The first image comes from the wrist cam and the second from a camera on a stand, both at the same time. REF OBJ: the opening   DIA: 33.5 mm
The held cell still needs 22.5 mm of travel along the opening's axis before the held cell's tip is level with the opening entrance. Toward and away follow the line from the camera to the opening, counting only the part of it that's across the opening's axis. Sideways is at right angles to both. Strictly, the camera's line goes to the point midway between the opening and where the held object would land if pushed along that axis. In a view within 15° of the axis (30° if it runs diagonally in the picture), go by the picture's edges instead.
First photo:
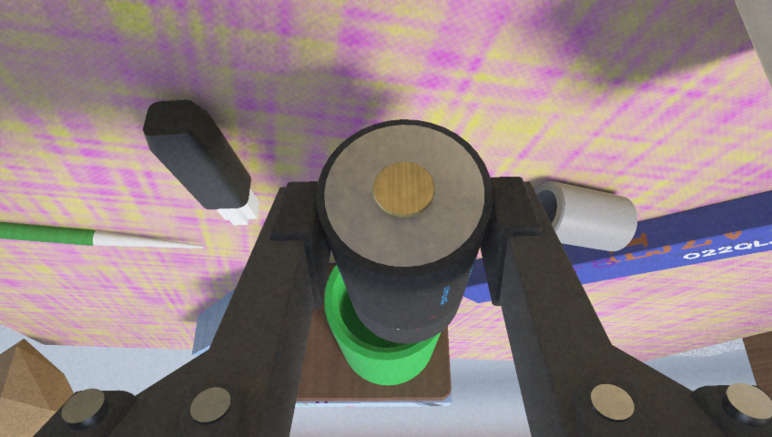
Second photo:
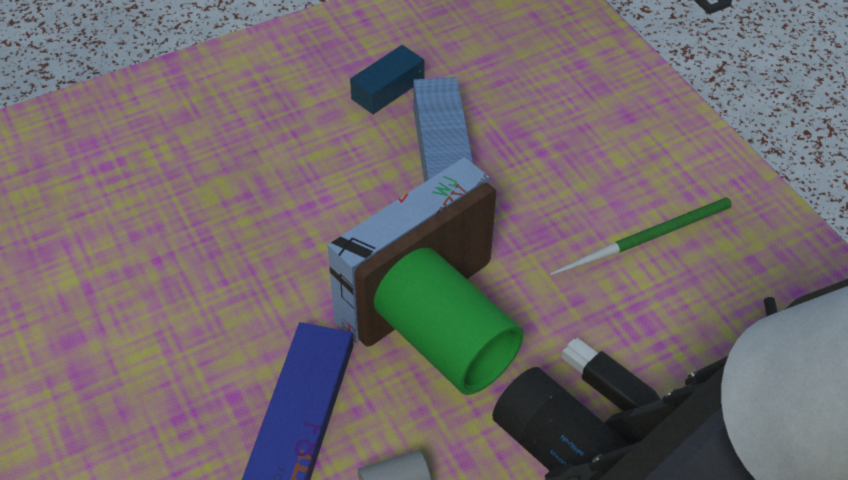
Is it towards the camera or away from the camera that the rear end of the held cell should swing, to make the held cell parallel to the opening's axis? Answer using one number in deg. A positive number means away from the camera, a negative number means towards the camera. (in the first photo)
0

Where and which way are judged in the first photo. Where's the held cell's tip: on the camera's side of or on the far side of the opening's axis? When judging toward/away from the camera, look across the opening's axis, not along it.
Camera's side

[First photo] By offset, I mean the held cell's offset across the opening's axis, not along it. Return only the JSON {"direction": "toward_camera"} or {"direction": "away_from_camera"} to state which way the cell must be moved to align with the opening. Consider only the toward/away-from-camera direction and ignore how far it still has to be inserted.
{"direction": "away_from_camera"}

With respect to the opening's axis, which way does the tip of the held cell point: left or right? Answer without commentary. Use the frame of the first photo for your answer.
Right

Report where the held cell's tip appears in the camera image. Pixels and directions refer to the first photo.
(406, 287)

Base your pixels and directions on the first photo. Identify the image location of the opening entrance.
(386, 296)

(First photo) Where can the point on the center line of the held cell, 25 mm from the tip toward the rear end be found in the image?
(405, 258)

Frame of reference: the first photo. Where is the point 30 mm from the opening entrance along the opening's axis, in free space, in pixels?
(385, 267)

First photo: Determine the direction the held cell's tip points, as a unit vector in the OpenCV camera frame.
[0.04, 0.42, 0.91]

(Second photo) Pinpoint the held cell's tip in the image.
(516, 394)

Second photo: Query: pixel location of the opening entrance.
(492, 361)

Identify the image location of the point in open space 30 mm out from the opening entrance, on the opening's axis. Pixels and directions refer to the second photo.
(535, 401)

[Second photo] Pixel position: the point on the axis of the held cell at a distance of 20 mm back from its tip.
(547, 421)

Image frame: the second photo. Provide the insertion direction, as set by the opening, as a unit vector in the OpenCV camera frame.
[-0.66, -0.58, 0.48]

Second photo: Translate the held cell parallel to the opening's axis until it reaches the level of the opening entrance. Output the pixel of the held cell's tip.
(483, 363)

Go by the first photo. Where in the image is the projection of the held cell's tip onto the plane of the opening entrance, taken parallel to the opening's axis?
(404, 307)
